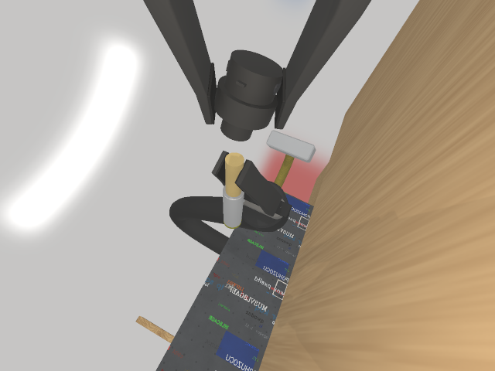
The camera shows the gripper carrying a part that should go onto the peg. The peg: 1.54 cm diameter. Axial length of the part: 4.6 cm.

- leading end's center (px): (235, 131)
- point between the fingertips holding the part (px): (245, 111)
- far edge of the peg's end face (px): (234, 152)
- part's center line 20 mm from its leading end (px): (244, 105)
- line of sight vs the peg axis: 43 degrees
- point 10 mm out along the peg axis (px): (235, 150)
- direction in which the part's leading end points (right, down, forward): [-0.28, 0.62, 0.73]
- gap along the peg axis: 28 mm
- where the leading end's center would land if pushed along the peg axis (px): (234, 159)
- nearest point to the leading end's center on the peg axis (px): (235, 131)
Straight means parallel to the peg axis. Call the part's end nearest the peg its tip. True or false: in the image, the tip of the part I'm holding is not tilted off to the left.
False
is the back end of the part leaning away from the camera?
yes
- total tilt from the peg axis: 15 degrees
